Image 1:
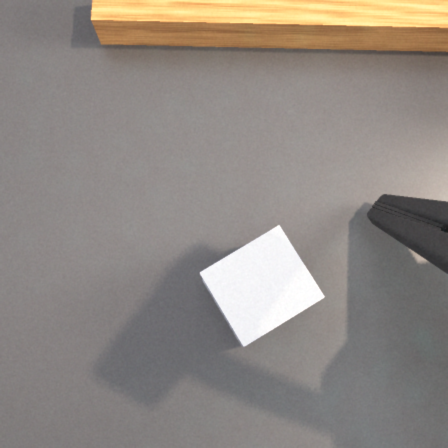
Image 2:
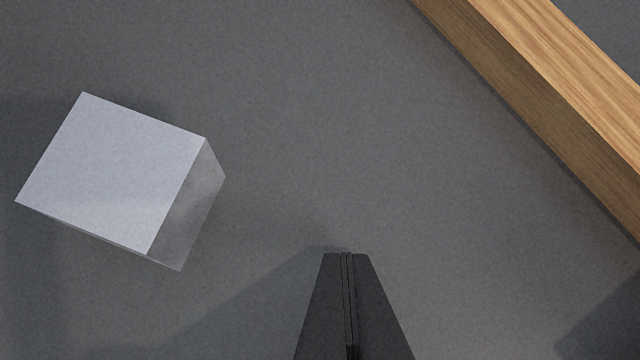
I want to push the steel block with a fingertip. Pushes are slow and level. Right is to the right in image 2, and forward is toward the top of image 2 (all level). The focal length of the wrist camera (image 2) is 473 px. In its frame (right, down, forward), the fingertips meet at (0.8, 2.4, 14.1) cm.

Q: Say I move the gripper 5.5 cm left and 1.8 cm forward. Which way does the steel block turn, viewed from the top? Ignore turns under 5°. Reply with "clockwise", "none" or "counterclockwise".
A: none

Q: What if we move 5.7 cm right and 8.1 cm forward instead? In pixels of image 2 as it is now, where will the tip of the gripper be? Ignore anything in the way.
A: (501, 31)

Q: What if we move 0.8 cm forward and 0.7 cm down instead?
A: (343, 238)

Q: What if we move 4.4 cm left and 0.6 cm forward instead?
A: (198, 241)
